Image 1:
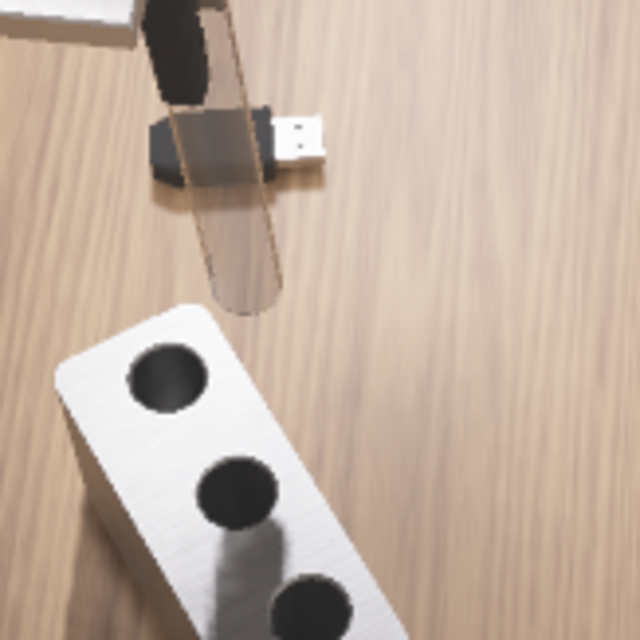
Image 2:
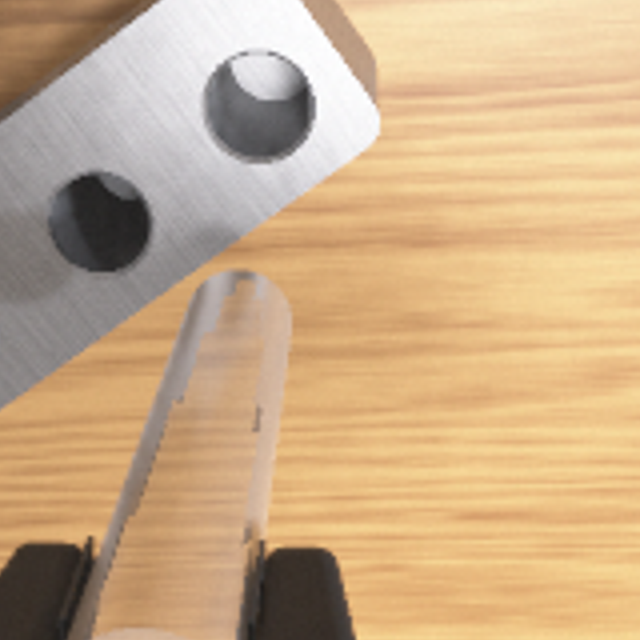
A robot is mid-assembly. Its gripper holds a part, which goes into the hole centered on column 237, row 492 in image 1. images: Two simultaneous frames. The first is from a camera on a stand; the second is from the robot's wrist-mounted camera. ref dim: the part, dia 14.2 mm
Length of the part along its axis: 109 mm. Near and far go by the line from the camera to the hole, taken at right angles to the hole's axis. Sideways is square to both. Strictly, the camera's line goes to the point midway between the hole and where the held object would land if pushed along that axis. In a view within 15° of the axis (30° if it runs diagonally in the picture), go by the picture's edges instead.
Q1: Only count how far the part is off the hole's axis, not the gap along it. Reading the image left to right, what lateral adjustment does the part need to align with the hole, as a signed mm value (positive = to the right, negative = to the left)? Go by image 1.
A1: -8.5 mm
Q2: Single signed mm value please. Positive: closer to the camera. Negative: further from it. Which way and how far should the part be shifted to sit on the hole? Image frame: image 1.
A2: 23.5
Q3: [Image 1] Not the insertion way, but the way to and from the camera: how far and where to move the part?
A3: 23.5 mm closer to the camera
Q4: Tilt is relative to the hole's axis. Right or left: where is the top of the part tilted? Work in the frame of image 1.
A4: left
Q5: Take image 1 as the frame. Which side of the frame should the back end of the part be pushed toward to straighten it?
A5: Right
